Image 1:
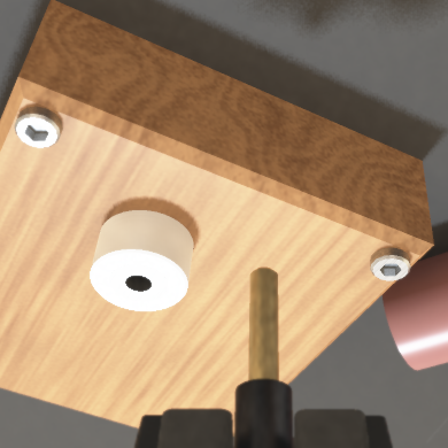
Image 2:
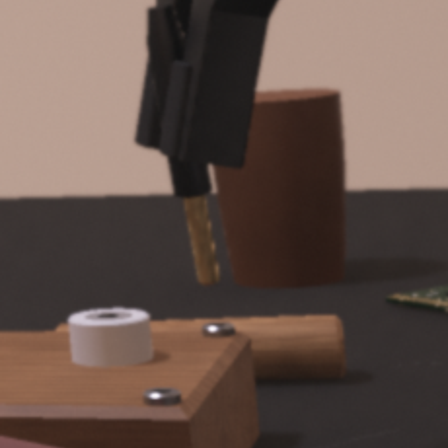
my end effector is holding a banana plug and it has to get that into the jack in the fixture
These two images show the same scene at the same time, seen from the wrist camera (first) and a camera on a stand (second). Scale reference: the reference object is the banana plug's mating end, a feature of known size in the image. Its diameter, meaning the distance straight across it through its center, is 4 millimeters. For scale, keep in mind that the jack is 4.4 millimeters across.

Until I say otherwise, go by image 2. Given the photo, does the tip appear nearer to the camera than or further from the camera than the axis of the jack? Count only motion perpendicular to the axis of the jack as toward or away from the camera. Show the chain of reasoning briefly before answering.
Image 2: tip at (209, 283), jack at (108, 316)
Image 1: tip at (264, 272), jack at (138, 283)
Let g be the gap along the axis, d the offset away from image 2's camera, and s the offset to the right in image 2
s ≈ 19.8 mm
In image 2 it looks 5.4 mm out along the axis: 0.98 g + 0.18 d = 5.4
In image 1 it looks 17.2 mm across the axis (right is positive): -1.0 d + 0.06 s = 17.2
Solving: g = 8.5 mm, d = -16.0 mm
Answer: nearer

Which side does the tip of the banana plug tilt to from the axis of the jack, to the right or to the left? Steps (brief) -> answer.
Tip at (209, 283)
50 mm back along its center line: (164, 30)
If it were straight, that would be at (185, 26)
The difference has a component of 22.4 px to the left
At about 5.44 px/mm, that's 22.4 / 5.44 = 4.1 mm
Its back end leans asin(4.1 / 50) = 5° that way, so its tip points to the right
Answer: right

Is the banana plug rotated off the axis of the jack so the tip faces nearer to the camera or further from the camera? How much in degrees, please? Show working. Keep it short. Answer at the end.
If it were straight, the banana plug would be seen about 80° from end-on
It's seen about 76° from end-on
Its back end leans 80 - 76 = 4° nearer to the camera, so its tip points further from the camera
Answer: further, 4 deg
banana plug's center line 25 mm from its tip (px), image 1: (263, 445)
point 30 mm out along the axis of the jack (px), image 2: (94, 170)
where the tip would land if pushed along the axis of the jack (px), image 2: (213, 326)
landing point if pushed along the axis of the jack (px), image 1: (266, 227)
